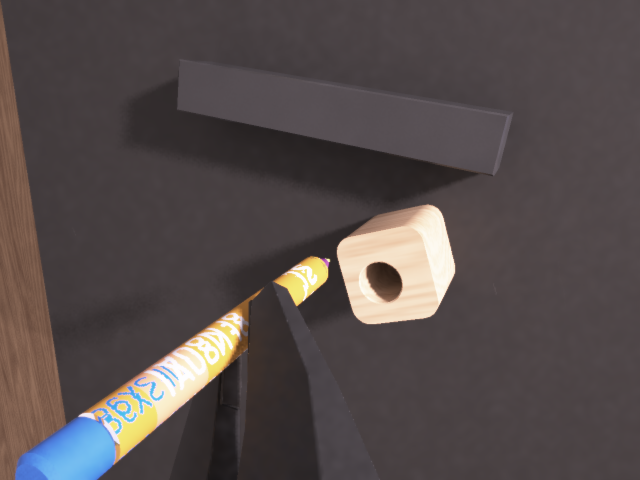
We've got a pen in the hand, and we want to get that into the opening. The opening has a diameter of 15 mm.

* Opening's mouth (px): (380, 283)
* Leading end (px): (328, 260)
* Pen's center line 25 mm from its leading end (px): (296, 285)
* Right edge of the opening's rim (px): (401, 286)
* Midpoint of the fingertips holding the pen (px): (245, 316)
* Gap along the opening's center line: 16.1 mm
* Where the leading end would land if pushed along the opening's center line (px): (345, 246)
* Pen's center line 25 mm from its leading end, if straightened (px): (295, 286)

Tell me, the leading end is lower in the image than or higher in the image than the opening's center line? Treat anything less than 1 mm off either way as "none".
Higher

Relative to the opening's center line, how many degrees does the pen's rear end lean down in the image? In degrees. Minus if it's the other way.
-1

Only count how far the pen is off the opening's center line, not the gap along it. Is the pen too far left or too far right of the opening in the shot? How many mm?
Left, 13.3 mm
